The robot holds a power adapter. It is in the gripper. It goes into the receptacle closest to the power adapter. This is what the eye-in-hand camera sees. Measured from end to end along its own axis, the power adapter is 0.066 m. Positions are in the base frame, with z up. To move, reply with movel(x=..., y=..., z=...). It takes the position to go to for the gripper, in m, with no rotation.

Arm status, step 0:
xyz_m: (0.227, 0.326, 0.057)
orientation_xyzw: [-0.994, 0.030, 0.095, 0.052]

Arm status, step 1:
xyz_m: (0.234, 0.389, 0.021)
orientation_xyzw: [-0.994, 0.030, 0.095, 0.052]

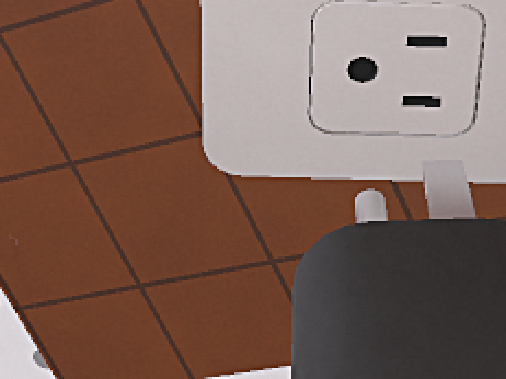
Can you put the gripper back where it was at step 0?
movel(x=0.227, y=0.326, z=0.057)
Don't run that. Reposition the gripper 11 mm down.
movel(x=0.234, y=0.389, z=0.010)
